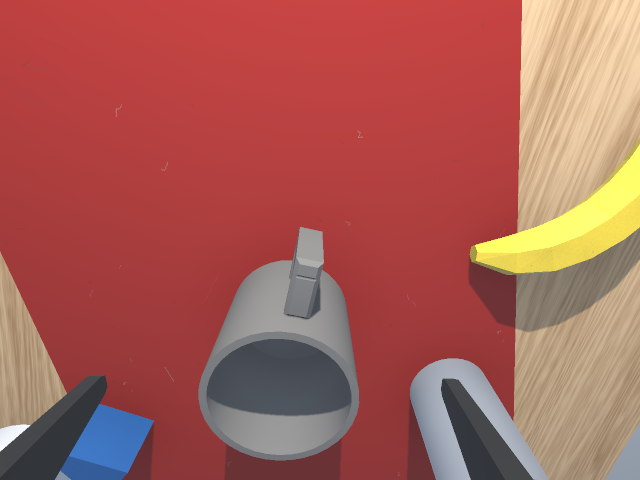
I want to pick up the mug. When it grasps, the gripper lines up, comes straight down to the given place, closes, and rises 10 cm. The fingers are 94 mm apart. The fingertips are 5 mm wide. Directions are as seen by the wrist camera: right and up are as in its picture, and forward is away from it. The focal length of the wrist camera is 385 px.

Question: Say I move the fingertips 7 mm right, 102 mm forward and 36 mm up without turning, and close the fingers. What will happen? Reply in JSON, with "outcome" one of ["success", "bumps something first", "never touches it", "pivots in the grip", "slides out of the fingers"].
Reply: {"outcome": "success"}
